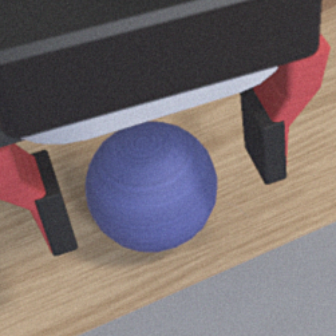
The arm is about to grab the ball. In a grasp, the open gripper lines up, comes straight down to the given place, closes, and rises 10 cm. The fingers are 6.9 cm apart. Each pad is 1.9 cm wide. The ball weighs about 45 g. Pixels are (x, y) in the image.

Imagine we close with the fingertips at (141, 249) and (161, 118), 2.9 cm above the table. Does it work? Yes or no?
Yes
